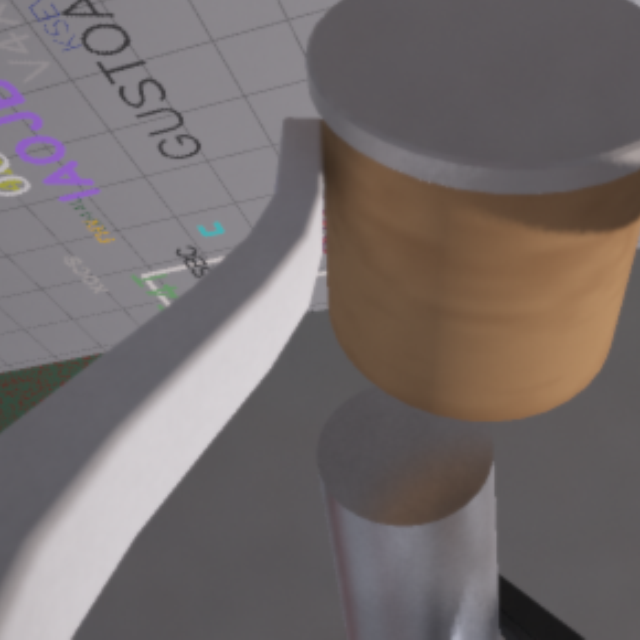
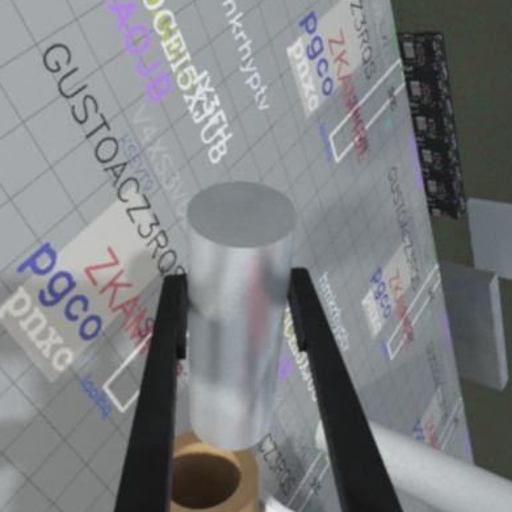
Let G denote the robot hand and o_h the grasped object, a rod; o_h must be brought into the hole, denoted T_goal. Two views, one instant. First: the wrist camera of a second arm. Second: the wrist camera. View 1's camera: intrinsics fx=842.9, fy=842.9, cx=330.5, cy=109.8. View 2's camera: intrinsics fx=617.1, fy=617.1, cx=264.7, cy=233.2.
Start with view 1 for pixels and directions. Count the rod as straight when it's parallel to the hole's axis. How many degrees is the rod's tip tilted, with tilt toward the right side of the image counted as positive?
-6.5°
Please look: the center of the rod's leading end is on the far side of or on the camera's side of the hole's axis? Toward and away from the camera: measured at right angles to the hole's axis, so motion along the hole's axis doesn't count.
Camera's side
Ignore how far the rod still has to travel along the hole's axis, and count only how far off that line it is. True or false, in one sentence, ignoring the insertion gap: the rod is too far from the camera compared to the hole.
False, it is not too far from the camera.
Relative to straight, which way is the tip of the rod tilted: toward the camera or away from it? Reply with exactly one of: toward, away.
away
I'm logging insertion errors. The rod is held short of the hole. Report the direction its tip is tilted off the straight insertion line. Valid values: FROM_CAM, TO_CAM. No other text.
FROM_CAM
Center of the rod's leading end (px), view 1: (403, 447)
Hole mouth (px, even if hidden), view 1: (467, 298)
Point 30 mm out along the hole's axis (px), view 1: (453, 433)
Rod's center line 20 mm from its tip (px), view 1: (413, 538)
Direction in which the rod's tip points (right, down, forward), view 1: [-0.11, -0.88, -0.45]
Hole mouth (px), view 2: (201, 474)
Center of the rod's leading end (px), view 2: (231, 414)
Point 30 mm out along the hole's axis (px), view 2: (197, 406)
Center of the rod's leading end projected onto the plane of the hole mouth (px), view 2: (232, 467)
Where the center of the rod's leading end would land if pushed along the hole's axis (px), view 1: (409, 335)
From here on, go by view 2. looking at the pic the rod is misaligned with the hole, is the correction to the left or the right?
to the left
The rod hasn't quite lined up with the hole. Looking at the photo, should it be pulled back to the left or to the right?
It should be pulled back to the left.
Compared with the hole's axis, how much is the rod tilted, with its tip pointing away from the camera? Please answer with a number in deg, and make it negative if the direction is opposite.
+9.4
